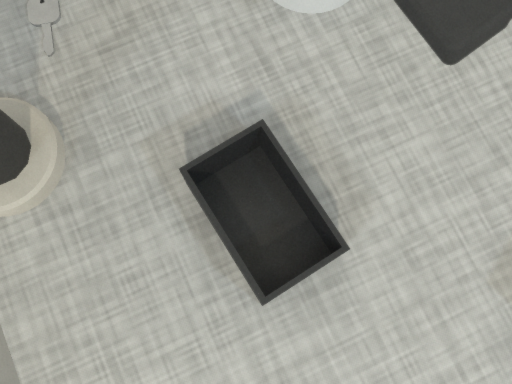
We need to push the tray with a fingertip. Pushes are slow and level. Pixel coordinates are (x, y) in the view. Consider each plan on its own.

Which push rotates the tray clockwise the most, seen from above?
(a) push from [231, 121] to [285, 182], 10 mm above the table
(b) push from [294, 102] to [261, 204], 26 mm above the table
(a)

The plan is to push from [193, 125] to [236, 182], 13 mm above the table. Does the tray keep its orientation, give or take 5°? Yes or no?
Yes

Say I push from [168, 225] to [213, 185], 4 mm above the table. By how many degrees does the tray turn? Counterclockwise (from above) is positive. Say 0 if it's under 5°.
-31

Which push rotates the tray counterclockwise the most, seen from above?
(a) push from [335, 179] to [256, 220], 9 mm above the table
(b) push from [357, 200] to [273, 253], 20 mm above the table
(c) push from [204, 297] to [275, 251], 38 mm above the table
(c)

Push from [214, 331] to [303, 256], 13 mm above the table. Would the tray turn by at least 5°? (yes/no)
yes

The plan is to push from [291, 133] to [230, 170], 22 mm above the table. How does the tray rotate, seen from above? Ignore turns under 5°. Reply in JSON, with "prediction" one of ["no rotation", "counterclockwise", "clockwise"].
{"prediction": "counterclockwise"}

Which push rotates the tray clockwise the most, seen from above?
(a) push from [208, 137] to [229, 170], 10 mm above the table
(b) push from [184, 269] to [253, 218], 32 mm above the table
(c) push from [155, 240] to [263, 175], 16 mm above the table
(c)

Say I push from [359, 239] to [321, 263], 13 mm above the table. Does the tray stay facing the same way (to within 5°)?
No.
